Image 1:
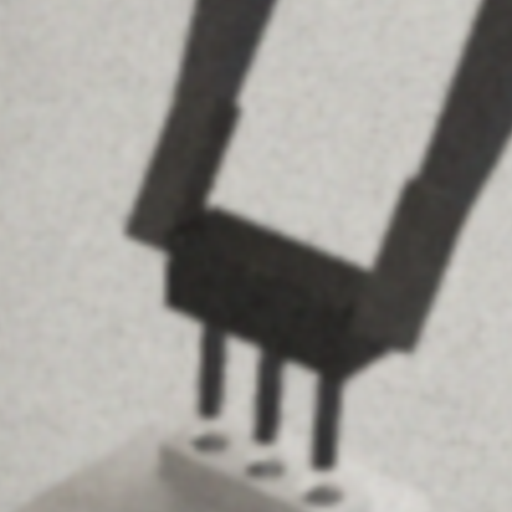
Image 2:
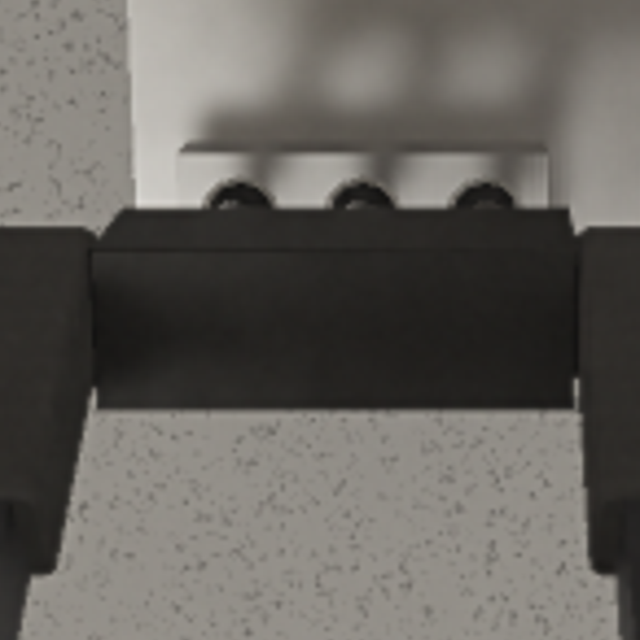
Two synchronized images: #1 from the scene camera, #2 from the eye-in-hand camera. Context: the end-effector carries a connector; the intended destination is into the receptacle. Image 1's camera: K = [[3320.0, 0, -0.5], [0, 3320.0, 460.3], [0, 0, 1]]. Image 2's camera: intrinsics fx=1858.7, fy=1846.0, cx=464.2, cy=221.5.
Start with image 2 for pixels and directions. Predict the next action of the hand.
It's lined up and straight, so slide it straight in.
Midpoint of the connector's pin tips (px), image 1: [265, 438]
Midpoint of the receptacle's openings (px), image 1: [264, 467]
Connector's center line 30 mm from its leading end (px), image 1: [277, 285]
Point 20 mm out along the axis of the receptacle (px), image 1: [273, 367]
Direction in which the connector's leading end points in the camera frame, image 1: [-0.02, 0.84, 0.55]
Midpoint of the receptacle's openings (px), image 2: [362, 216]
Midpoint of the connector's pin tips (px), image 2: [360, 225]
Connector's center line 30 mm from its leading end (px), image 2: [339, 311]
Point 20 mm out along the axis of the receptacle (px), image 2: [350, 266]
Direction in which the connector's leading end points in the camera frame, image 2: [0.00, -0.23, 0.97]
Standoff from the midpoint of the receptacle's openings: 6.0 mm
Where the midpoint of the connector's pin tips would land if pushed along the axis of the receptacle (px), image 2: [363, 211]
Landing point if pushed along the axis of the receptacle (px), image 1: [262, 467]
